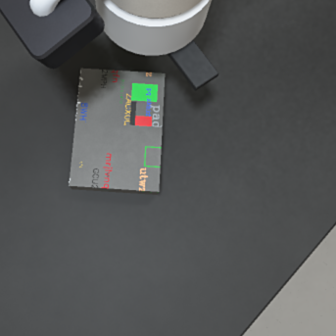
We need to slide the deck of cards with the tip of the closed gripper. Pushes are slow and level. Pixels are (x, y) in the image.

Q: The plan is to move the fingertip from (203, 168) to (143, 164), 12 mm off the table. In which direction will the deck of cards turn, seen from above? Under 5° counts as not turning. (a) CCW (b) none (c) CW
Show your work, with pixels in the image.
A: In the image, it goes mostly left.
The center of mass is at (118, 131).
The push's line passes below the center of mass.
Pushing left, below the center of mass, turns it clockwise.
Answer: c
